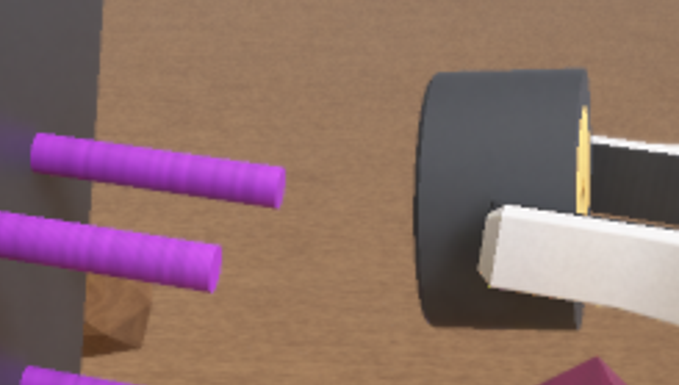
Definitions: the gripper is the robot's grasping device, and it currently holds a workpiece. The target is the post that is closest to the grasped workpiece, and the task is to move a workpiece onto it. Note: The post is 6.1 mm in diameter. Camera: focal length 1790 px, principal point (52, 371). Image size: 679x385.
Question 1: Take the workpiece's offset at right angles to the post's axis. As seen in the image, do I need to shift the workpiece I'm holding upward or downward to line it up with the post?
downward
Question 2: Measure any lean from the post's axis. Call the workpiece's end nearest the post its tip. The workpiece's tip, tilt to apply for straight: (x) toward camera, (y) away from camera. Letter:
x
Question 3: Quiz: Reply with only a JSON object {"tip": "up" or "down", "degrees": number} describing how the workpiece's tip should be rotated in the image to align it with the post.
{"tip": "up", "degrees": 8}
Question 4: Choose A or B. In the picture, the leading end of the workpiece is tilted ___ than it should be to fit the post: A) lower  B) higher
A
